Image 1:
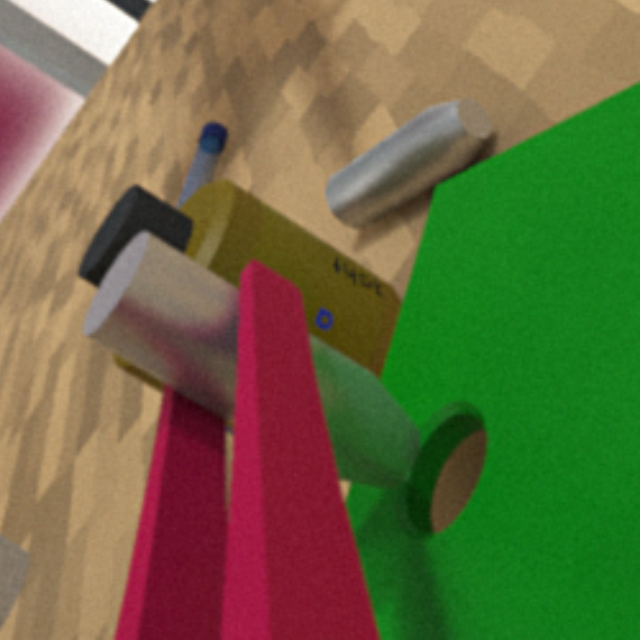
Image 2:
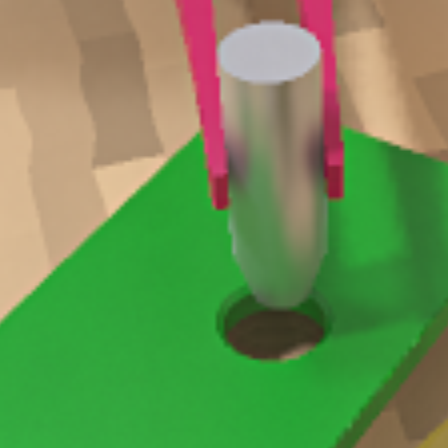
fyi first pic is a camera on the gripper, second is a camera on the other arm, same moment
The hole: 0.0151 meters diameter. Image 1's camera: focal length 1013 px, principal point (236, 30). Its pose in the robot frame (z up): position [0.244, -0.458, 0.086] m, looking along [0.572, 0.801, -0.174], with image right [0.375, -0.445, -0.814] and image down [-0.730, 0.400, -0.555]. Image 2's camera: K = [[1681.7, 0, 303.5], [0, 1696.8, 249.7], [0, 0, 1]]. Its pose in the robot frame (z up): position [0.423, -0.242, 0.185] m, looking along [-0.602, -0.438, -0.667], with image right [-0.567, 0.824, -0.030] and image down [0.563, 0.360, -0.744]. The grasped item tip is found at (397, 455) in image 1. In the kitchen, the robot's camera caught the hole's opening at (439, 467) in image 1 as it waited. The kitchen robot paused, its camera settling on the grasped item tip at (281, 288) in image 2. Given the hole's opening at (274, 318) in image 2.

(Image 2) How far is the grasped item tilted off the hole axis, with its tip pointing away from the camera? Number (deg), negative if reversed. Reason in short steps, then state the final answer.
If it were straight, the grasped item would be seen about 47° from end-on
It's seen about 47° from end-on
Its rear end leans 47 - 47 = 0°
Answer: 0
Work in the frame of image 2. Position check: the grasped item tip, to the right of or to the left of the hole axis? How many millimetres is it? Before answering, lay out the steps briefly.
Tip at (281, 288), hole at (274, 318)
Gap along the axis ≈ 5.5 mm
Pushed straight in, it lands at (282, 316)
Its miss has a component of 8.6 px to the right
Scale that way ≈ 6.9 px/mm
Offset = 8.6 / 6.9 = 1.2 mm
Answer: Right, 1.2 mm
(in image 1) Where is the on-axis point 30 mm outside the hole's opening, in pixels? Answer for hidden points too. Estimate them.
(237, 343)
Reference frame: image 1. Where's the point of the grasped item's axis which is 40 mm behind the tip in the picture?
(120, 285)
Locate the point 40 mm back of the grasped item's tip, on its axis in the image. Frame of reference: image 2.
(269, 56)
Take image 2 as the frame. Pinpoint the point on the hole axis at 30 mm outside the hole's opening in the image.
(265, 155)
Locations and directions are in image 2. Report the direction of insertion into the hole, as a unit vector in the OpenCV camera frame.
[0.03, 0.74, 0.67]
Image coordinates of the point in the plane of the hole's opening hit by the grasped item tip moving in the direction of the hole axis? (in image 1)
(433, 476)
